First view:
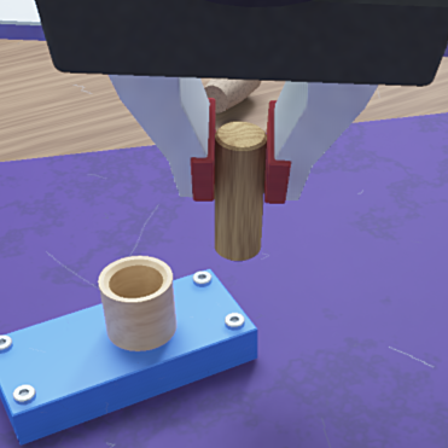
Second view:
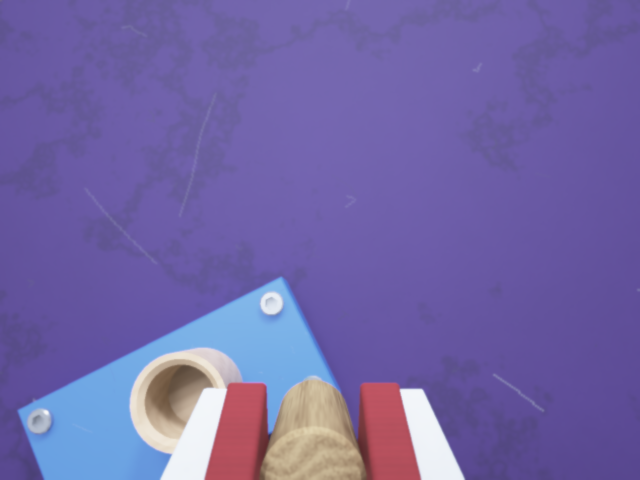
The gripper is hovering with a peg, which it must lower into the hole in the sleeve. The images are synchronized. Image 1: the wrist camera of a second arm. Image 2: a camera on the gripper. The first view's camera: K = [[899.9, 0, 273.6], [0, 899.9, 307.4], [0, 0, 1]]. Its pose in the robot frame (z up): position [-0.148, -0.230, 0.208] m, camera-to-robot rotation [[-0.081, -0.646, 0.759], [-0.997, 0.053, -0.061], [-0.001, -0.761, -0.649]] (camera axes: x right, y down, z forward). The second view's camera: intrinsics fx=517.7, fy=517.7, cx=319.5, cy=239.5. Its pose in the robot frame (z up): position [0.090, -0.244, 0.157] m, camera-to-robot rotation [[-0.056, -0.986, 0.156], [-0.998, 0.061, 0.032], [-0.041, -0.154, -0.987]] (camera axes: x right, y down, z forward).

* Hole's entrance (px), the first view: (135, 278)
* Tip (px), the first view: (237, 247)
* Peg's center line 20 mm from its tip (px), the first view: (239, 193)
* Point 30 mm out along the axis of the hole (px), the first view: (125, 196)
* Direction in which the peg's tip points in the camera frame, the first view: [-0.05, 0.73, 0.68]
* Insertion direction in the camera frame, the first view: [0.00, 0.76, 0.65]
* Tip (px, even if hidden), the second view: (313, 414)
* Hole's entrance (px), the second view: (178, 402)
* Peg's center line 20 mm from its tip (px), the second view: (313, 441)
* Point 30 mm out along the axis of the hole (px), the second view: (124, 429)
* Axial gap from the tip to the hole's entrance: 11 mm
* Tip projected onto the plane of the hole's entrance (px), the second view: (316, 405)
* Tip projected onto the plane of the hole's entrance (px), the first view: (238, 277)

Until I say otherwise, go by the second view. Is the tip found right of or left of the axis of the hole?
Right

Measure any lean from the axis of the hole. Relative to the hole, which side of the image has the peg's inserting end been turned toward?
Left

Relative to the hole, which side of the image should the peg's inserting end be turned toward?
Right

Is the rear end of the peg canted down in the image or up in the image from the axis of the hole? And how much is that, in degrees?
2.8° down

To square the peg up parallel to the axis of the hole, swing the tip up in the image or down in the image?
Down
